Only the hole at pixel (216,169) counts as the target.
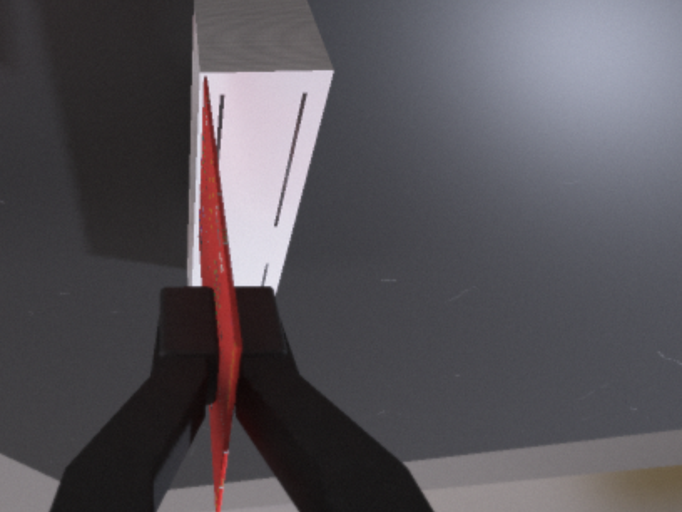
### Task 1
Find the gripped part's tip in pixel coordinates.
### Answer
(202,165)
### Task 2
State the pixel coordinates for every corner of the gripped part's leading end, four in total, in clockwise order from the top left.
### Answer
(203,81), (206,81), (201,233), (198,233)
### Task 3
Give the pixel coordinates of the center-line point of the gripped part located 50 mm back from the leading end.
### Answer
(212,290)
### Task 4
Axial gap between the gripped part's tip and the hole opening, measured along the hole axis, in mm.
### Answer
7.2 mm
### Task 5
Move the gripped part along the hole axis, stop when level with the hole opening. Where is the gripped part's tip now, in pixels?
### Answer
(201,149)
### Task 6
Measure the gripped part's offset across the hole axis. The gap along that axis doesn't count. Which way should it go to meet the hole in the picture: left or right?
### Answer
Right
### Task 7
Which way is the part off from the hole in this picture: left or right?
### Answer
left
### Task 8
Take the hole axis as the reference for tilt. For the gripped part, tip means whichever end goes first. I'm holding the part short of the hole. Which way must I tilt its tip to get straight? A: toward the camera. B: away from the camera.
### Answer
A
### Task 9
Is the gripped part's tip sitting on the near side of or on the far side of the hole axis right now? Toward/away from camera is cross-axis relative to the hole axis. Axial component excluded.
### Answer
near side
